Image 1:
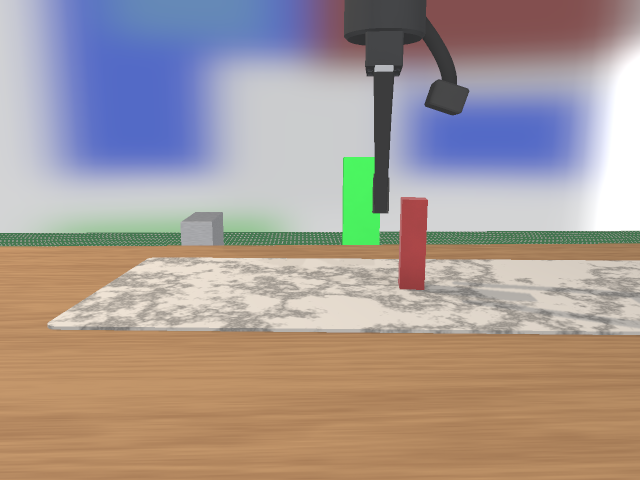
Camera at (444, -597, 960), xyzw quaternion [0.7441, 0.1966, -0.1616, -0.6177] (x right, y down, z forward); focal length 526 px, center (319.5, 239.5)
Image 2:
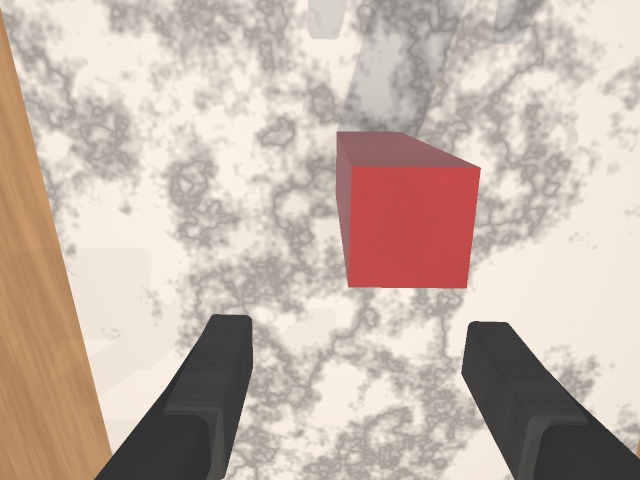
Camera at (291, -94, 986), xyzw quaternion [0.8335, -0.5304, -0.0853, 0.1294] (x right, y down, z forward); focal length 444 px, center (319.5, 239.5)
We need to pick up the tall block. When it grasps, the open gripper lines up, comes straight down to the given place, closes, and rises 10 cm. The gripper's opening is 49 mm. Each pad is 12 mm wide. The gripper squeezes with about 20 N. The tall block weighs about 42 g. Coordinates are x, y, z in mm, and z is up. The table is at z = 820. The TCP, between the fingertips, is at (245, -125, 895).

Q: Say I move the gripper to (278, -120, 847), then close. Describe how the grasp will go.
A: It's held firmly, and lifts cleanly.
